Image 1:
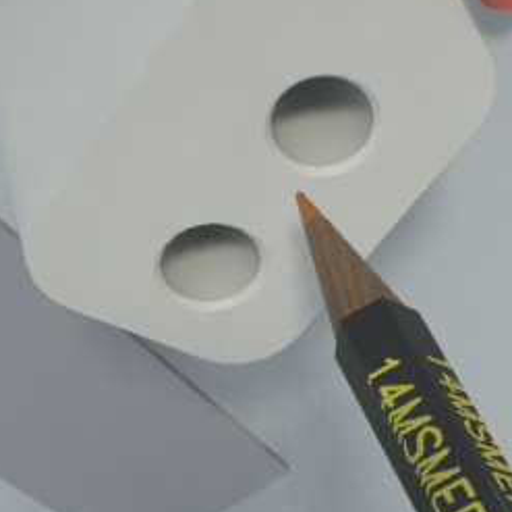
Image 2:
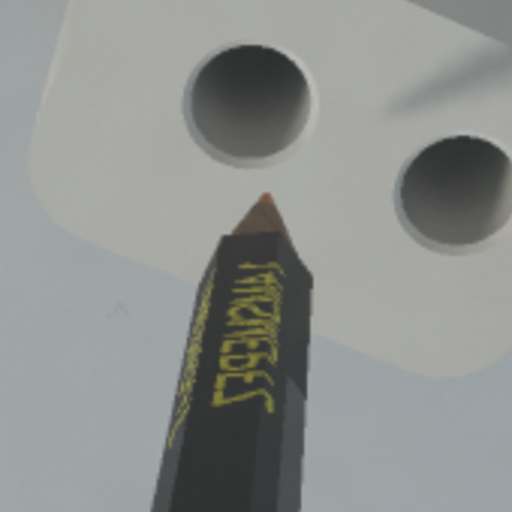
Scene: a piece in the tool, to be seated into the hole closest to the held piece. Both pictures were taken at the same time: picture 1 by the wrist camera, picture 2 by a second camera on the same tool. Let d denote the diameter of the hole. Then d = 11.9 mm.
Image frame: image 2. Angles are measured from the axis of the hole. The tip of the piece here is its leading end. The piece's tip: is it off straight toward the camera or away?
Away, by 5°.

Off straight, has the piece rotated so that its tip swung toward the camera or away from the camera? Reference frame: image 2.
Away from the camera

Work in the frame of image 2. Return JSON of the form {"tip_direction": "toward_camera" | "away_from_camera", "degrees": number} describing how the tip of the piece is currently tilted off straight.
{"tip_direction": "away_from_camera", "degrees": 5}

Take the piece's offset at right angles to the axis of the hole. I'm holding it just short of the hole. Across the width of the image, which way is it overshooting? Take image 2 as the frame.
To the right.

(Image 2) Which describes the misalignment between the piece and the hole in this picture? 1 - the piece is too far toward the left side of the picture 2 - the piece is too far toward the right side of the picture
2

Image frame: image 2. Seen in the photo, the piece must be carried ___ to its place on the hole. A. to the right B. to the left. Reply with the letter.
B

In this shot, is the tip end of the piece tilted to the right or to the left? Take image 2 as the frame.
It's tilted to the right.

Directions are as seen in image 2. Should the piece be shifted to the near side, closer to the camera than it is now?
Yes

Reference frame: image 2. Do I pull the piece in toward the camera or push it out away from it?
Pull it in toward the camera, 5 mm.
